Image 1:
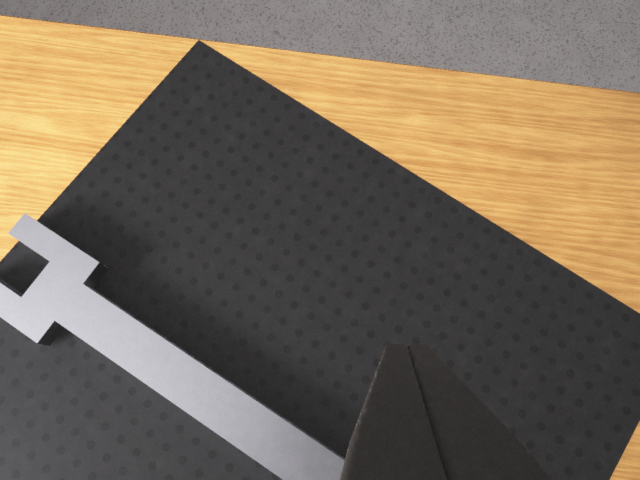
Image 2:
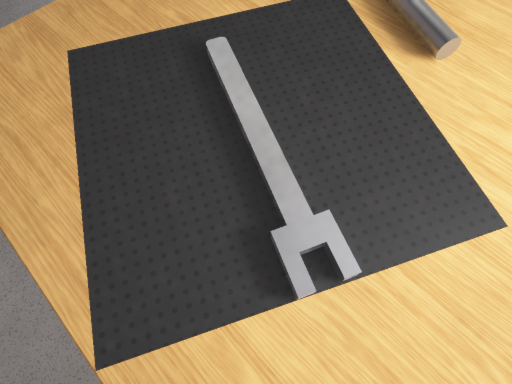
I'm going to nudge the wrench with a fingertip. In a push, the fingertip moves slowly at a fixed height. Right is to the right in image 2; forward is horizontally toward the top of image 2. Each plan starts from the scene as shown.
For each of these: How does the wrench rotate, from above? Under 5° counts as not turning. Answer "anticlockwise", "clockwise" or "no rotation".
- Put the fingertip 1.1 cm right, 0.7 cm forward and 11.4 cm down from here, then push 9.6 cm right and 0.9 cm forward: clockwise
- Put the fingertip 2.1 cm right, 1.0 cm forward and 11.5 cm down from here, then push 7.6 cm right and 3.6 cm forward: clockwise
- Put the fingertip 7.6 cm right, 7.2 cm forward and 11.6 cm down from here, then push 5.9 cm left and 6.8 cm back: anticlockwise
